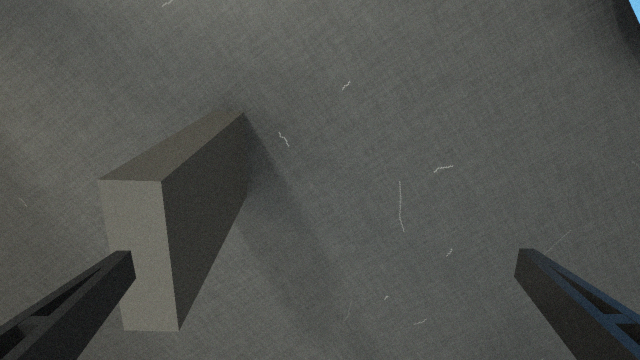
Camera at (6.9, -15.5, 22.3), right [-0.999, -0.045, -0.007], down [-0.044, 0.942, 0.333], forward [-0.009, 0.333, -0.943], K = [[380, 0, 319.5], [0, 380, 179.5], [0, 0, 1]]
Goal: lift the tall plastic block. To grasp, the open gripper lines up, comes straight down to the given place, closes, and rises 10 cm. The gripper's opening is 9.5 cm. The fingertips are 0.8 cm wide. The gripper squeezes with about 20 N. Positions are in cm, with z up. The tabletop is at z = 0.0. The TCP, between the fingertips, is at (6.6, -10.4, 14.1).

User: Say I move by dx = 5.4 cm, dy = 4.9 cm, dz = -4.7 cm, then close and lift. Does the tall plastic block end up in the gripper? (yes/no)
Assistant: no

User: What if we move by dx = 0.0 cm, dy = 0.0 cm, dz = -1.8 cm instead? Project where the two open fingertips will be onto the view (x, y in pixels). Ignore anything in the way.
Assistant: (162, 230) and (486, 229)

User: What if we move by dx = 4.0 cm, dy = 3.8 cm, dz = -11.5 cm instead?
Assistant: (166, 210) and (333, 209)
